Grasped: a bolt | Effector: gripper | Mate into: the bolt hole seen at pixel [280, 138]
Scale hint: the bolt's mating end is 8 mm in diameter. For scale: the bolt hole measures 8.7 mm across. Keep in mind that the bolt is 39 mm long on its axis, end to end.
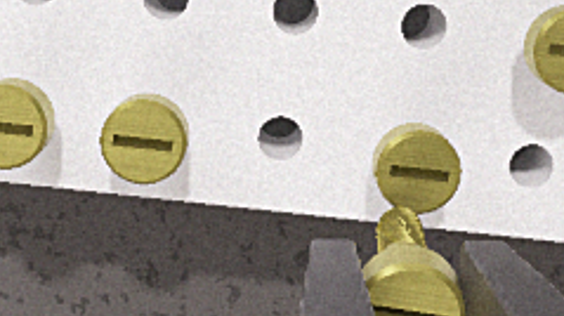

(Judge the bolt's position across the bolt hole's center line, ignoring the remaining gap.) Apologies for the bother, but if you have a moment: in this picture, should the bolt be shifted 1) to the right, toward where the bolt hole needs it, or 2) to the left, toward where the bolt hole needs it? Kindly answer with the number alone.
2
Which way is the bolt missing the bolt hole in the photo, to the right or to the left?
It's missing it to the right.
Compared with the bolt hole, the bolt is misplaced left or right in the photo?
Right
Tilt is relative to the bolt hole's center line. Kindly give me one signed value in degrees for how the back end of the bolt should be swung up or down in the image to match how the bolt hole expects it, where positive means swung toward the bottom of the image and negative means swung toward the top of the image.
-2°
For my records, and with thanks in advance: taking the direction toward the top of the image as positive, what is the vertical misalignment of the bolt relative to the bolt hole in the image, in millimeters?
-12 mm
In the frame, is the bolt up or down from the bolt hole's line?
It's down from the line in the frame.
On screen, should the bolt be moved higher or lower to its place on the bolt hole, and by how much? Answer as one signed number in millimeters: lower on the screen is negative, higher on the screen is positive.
+12 mm
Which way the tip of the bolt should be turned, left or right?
It should be turned to the left.
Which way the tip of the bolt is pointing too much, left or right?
It points too much to the right.
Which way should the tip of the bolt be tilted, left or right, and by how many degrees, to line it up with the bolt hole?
Left, 5 degrees
